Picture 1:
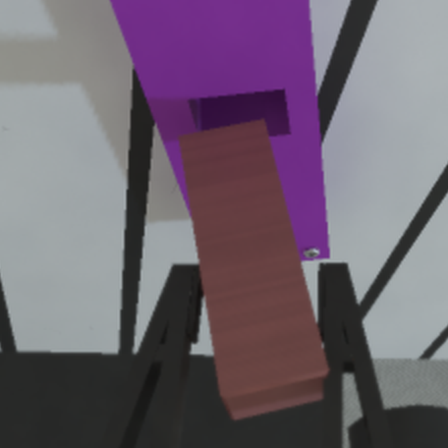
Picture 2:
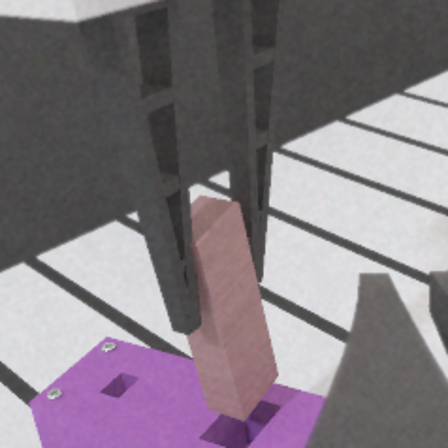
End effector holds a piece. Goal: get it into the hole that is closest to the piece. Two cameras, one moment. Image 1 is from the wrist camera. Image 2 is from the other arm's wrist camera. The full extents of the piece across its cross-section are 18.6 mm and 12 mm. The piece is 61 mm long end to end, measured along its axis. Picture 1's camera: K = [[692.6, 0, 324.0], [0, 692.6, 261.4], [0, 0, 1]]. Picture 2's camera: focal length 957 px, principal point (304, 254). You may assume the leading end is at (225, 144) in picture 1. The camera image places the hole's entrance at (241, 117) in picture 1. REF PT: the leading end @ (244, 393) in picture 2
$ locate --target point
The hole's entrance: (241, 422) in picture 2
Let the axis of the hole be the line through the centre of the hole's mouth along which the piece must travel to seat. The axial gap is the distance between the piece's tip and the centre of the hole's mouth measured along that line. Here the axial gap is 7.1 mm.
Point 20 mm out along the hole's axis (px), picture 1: (244, 187)
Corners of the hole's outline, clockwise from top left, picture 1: (187, 99), (284, 88), (290, 134), (200, 144)
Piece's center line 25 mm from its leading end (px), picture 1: (244, 235)
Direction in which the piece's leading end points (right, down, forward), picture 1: [-0.23, -0.82, 0.52]
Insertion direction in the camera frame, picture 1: [-0.10, -0.85, 0.52]
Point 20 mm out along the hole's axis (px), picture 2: (232, 364)
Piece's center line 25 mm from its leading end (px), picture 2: (226, 327)
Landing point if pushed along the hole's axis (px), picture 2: (247, 413)
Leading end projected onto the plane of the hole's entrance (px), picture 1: (224, 120)

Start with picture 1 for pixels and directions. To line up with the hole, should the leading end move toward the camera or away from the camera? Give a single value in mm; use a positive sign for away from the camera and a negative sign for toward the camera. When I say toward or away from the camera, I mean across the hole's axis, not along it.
-1

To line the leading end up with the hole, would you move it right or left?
Right

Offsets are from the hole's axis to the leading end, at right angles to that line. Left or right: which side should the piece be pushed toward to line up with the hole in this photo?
right

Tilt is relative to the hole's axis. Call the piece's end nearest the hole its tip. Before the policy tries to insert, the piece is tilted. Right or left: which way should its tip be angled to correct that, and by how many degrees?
Right, 7.5 degrees

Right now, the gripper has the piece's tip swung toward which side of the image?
Left
